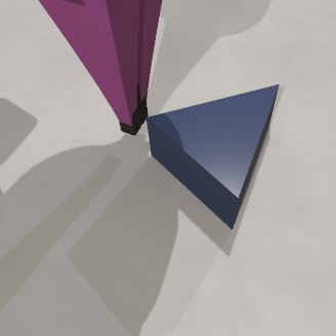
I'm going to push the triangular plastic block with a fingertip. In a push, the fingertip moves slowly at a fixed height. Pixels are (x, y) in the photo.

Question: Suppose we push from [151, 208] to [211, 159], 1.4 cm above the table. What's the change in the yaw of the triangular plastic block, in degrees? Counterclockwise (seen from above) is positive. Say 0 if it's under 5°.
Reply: 0
